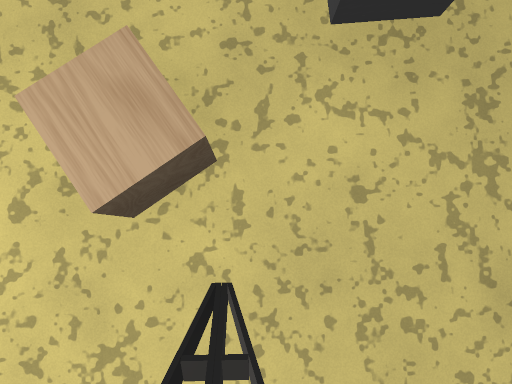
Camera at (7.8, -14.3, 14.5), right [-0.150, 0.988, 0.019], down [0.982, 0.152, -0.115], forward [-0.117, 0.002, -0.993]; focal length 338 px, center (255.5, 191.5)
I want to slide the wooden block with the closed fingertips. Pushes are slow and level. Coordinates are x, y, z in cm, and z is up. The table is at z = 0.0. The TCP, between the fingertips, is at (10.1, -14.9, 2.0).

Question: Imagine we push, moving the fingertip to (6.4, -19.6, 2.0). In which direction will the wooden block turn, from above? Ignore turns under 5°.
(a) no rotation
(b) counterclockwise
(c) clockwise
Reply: c

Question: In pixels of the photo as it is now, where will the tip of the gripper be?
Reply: (113, 171)
